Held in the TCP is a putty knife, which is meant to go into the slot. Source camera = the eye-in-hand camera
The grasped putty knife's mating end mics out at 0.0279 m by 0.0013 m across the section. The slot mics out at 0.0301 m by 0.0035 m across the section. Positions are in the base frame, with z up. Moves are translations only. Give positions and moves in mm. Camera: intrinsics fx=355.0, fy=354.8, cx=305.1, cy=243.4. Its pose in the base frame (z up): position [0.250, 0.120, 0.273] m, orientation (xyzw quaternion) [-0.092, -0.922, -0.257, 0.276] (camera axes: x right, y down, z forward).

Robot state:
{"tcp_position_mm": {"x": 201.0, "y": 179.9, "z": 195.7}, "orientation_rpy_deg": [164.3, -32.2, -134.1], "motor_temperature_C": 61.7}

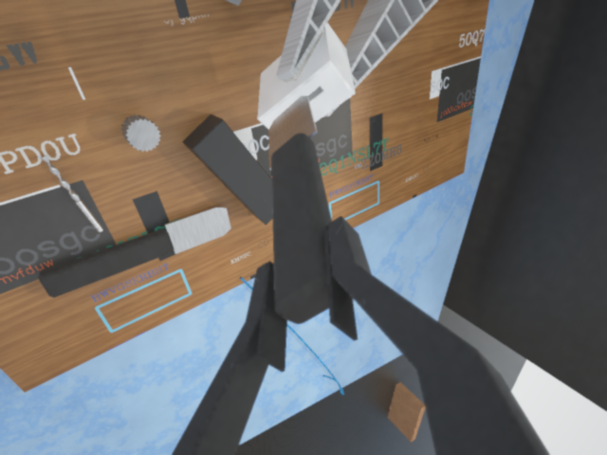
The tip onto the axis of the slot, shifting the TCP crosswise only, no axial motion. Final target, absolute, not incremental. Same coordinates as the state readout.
{"x": 194.0, "y": 181.8, "z": 199.2}
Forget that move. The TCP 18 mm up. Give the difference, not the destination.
{"x": 0.0, "y": 0.0, "z": 18.0}
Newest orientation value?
[164.3, -32.2, -134.1]
